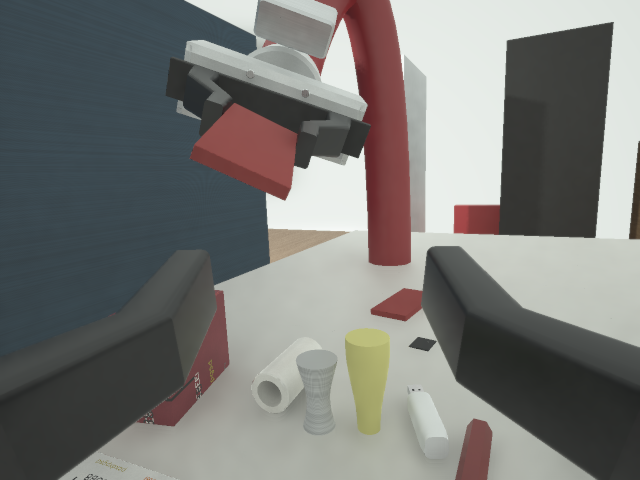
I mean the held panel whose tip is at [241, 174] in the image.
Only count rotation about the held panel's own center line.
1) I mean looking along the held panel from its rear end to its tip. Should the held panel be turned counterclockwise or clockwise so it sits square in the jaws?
clockwise
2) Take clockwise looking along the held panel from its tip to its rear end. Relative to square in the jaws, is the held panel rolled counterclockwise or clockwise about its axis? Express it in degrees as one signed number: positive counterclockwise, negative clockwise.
-8
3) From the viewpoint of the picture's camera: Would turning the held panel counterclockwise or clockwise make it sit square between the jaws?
counterclockwise
